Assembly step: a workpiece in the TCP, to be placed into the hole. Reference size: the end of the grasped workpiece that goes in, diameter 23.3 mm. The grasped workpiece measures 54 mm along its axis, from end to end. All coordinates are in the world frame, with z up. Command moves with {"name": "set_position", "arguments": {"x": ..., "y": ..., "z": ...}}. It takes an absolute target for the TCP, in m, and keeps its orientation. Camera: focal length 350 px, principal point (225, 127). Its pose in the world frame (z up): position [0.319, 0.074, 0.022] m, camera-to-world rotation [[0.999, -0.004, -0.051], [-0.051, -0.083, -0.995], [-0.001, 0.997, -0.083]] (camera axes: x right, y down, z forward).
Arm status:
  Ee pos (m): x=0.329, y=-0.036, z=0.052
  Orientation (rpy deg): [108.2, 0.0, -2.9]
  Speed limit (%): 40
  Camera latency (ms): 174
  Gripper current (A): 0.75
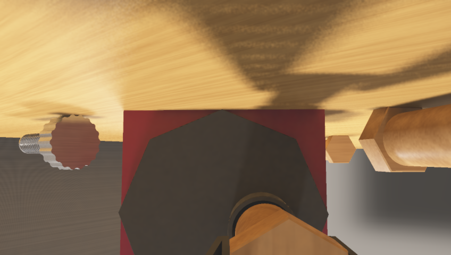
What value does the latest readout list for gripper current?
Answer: 0.75 A
